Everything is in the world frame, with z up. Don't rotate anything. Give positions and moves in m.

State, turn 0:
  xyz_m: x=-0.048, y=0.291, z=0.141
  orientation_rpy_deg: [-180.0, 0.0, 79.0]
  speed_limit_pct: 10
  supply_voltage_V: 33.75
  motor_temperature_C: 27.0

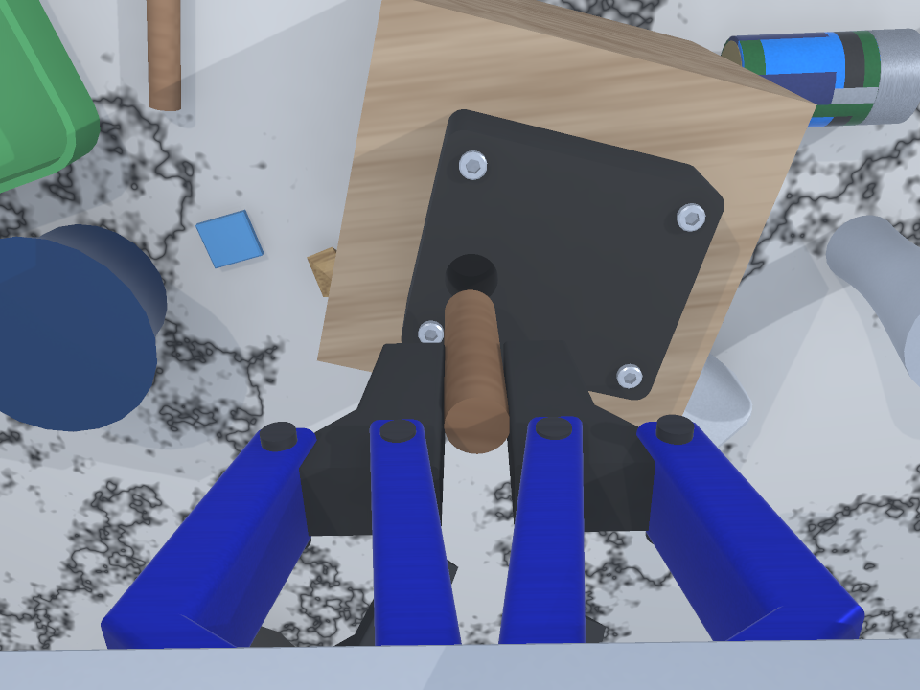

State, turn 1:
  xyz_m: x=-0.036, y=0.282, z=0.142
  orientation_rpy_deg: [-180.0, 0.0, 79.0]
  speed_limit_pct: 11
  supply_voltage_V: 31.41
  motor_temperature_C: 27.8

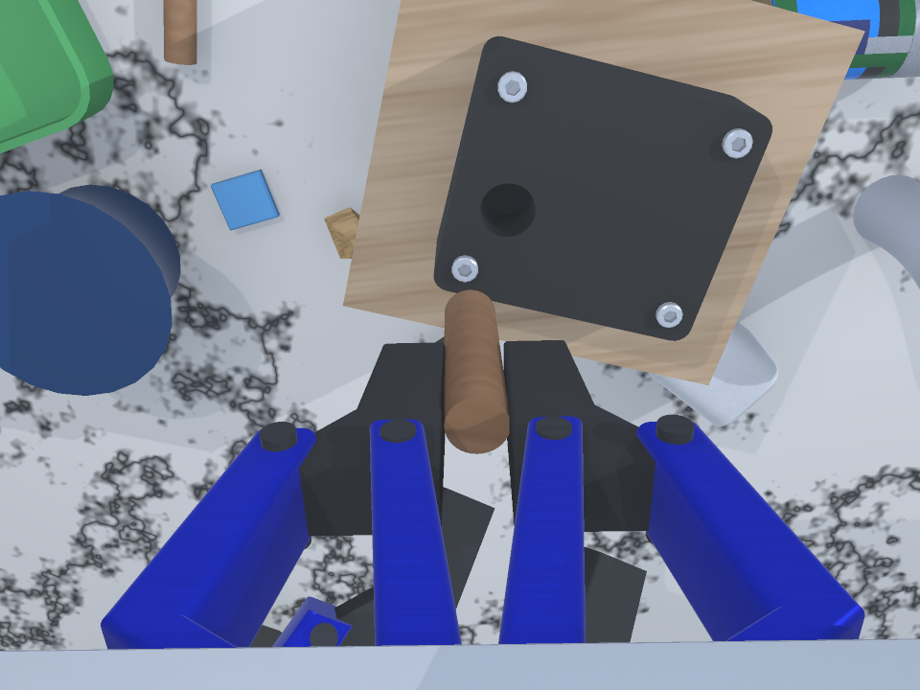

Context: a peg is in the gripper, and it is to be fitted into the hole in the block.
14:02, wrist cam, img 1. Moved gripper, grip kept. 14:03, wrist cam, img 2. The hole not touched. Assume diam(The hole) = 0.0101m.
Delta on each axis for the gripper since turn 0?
x=0.012, y=-0.009, z=0.001
